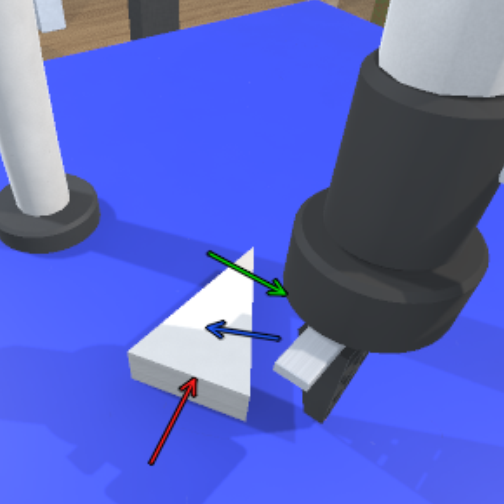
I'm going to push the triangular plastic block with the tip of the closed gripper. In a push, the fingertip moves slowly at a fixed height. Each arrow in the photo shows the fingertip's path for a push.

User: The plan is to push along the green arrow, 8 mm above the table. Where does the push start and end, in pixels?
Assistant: From (209, 253) to (284, 293)

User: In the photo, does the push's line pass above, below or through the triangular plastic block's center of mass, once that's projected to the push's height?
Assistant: Above it

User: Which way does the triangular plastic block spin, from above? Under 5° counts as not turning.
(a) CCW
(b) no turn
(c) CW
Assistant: c
